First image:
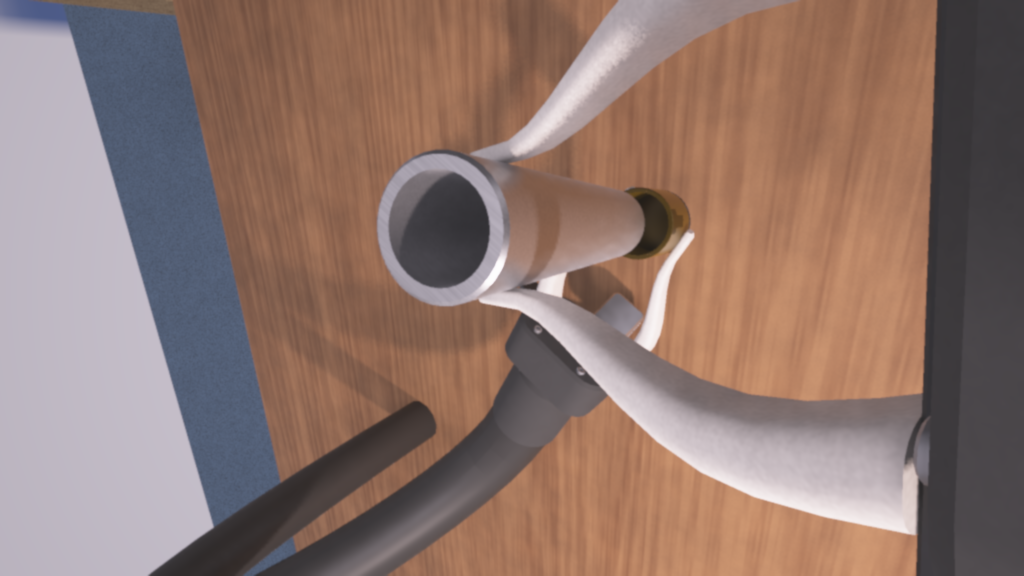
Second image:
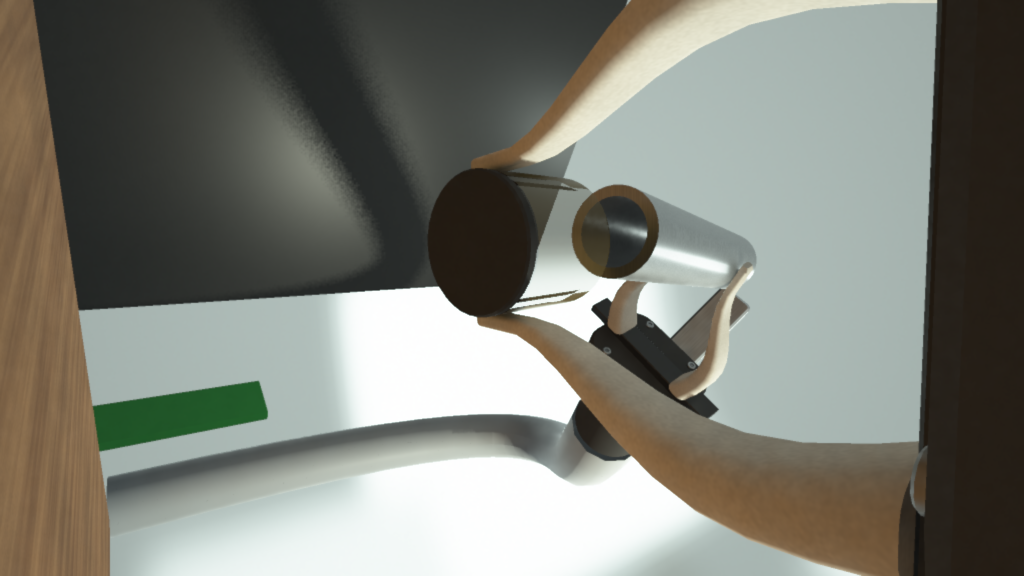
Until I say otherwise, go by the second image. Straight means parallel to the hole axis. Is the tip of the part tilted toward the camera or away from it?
toward
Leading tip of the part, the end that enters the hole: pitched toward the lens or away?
Toward the lens
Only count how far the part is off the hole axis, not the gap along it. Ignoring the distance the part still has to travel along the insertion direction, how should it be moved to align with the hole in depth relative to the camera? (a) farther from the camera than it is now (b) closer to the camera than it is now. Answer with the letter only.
a
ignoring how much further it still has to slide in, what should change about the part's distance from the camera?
make it farther
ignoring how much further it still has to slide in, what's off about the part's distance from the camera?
it's too close
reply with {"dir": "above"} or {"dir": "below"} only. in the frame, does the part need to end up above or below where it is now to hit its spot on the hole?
{"dir": "below"}
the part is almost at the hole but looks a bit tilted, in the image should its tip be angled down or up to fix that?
its tip should be angled down.
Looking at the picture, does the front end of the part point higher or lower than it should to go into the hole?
higher
